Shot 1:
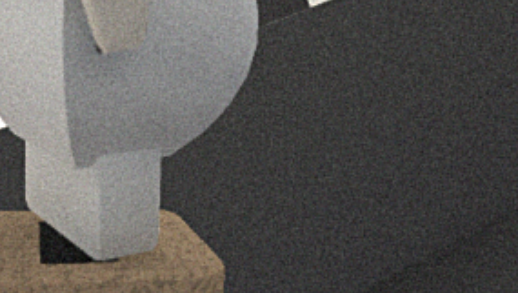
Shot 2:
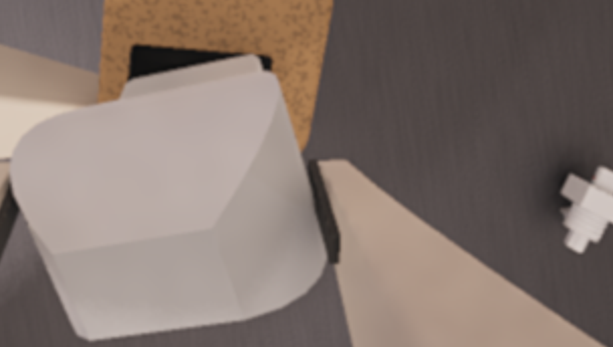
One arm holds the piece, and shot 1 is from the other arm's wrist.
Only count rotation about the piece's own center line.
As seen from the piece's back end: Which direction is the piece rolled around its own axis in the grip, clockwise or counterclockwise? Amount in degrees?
Counterclockwise, 17°
